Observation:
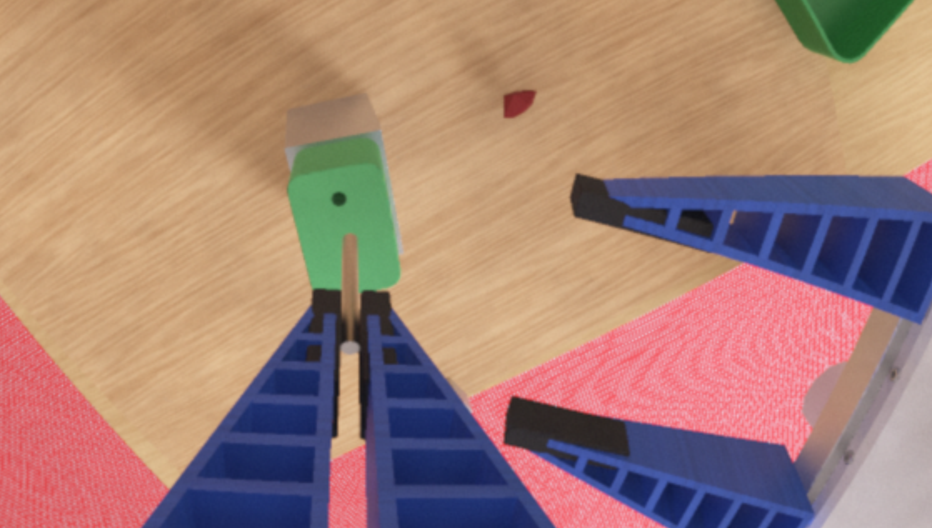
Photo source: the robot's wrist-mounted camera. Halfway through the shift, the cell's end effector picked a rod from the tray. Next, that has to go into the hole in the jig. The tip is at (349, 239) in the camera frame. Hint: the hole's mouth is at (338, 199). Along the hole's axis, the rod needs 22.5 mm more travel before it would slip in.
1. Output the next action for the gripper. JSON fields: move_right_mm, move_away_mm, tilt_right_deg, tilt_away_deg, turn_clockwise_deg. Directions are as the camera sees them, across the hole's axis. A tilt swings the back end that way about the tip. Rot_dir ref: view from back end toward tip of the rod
{"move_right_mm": -4.1, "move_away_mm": -5.4, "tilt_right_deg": 0, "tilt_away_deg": -12, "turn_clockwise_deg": 0}
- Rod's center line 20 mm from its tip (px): (349, 279)
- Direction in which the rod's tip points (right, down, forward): [0.00, -0.69, 0.73]
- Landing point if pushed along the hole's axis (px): (349, 213)
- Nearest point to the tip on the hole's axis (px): (337, 224)
